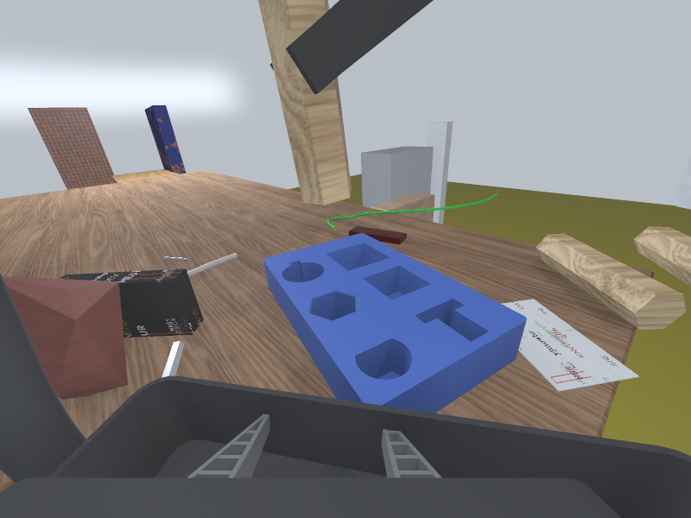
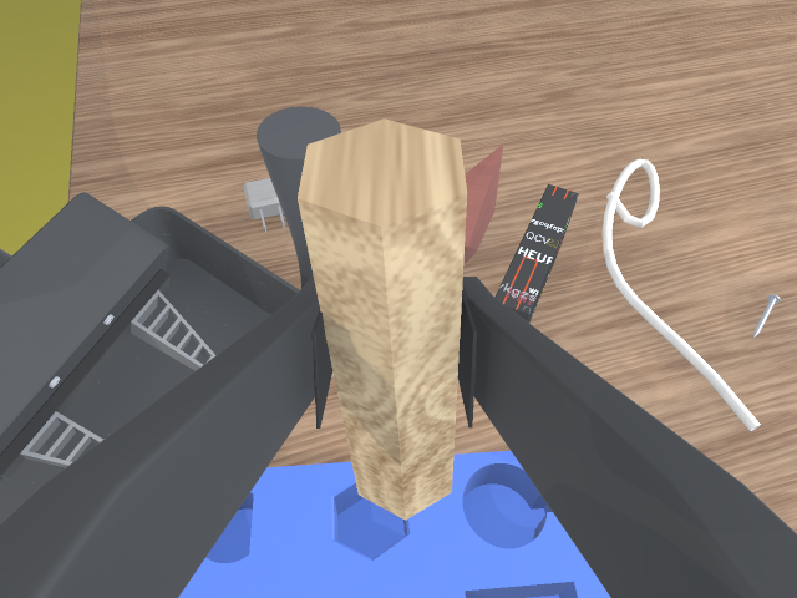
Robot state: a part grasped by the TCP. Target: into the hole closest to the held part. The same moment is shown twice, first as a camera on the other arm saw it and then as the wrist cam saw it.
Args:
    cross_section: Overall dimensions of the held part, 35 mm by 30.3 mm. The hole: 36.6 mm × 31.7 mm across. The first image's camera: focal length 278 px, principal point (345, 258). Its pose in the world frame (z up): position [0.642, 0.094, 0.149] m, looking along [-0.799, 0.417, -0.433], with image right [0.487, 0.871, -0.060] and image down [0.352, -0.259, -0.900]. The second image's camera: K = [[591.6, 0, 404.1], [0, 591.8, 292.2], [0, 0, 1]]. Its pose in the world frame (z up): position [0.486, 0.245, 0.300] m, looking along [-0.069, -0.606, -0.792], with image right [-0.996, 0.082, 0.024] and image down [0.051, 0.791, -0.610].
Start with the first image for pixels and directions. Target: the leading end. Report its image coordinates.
(328, 195)
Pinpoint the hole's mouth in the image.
(333, 303)
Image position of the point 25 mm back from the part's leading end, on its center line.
(321, 156)
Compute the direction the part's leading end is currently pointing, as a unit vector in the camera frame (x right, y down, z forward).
[0.13, 0.85, 0.52]
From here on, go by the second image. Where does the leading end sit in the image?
(404, 468)
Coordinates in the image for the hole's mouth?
(369, 514)
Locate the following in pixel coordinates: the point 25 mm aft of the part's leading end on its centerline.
(402, 429)
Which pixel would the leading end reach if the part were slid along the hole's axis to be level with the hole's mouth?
(400, 533)
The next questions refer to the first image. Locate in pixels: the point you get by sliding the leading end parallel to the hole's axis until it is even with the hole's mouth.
(336, 292)
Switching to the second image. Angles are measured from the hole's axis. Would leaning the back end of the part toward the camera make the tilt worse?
No
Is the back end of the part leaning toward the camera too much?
No
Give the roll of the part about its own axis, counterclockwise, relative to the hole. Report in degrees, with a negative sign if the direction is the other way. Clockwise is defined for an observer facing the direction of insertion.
-4
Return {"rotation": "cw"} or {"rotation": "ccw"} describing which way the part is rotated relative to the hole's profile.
{"rotation": "cw"}
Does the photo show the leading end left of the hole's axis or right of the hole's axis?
Right
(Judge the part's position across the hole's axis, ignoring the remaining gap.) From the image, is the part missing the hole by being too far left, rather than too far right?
No
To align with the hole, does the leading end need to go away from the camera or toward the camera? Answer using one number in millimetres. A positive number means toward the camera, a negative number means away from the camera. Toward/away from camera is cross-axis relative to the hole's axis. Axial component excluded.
-8.3
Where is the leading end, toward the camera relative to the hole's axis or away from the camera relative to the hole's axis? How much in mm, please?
8.3 mm toward
